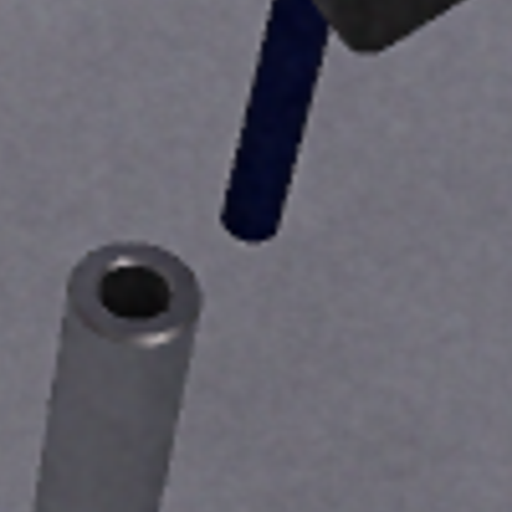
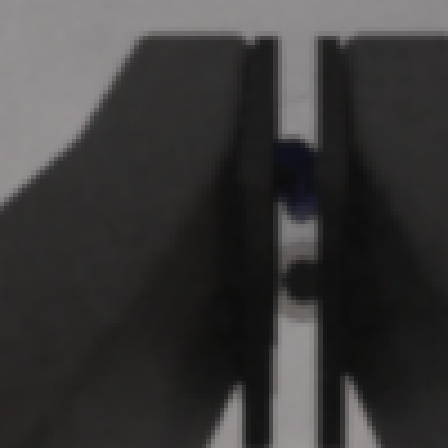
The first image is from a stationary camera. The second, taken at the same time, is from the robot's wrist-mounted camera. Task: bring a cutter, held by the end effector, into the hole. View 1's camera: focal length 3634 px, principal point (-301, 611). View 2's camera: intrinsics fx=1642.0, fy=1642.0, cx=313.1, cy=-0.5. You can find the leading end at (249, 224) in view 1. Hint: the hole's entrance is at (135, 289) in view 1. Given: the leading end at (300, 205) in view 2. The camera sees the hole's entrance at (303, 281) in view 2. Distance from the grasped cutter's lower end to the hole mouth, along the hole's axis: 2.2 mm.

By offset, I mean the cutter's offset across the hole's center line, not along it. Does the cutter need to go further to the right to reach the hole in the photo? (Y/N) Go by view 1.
N
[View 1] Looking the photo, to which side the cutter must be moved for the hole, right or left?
Left
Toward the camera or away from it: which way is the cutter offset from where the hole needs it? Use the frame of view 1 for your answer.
Away
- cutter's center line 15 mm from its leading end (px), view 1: (293, 47)
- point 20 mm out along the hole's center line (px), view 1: (176, 59)
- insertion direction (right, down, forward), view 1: [-0.02, 0.57, 0.82]
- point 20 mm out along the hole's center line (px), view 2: (304, 286)
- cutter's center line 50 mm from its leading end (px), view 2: (295, 163)
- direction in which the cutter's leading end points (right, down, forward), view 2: [0.00, 0.18, 0.98]
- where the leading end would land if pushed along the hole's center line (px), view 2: (300, 205)
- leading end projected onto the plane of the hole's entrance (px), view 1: (243, 248)
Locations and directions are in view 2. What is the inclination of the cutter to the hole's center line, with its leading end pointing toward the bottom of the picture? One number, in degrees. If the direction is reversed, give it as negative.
2.2
